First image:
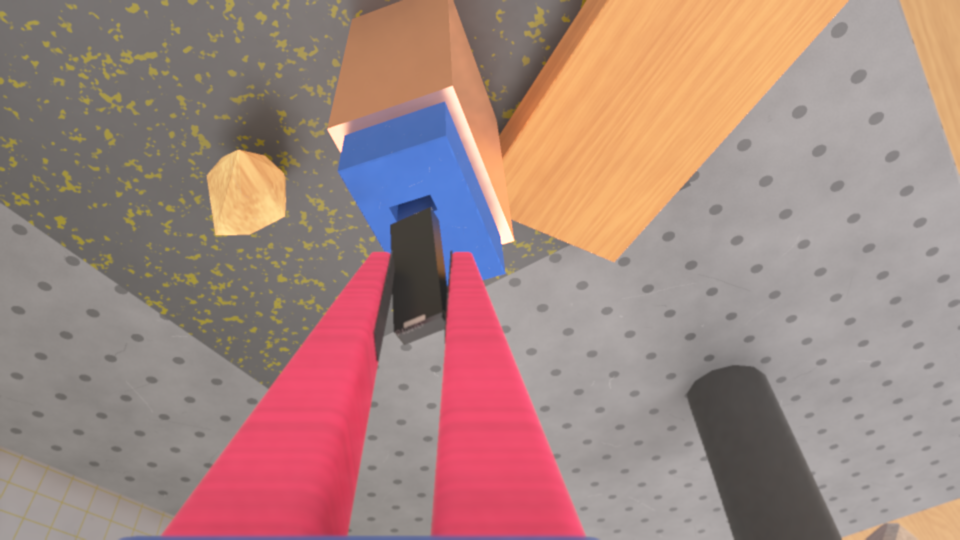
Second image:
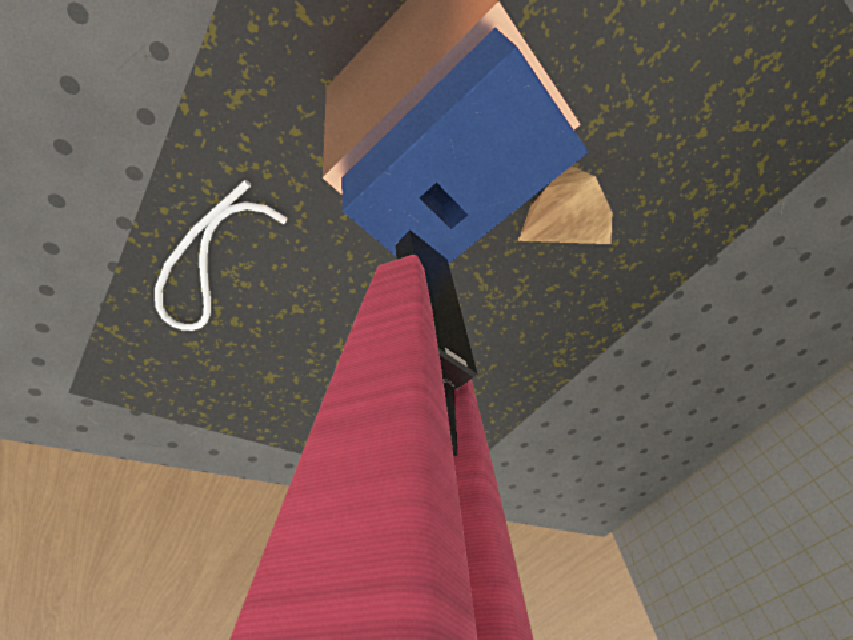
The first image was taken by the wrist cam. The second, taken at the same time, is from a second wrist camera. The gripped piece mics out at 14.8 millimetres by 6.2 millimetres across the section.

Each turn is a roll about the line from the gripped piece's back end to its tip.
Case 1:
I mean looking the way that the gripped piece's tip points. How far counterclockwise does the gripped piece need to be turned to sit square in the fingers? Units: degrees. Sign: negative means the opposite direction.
-24
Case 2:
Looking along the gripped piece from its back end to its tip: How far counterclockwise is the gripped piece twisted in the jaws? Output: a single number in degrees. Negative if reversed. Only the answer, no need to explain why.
24
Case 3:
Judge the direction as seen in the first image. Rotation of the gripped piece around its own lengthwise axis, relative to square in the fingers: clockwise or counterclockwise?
Counterclockwise
